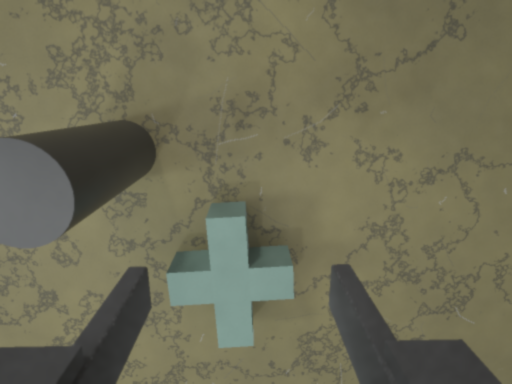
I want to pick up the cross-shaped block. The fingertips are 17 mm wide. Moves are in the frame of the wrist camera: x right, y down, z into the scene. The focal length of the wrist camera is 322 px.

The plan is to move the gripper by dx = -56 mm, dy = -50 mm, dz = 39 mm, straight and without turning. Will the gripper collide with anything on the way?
Yes.

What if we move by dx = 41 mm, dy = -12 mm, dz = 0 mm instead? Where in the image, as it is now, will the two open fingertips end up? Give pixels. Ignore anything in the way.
(267, 252) and (444, 250)

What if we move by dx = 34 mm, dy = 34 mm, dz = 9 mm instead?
(247, 371) and (412, 368)
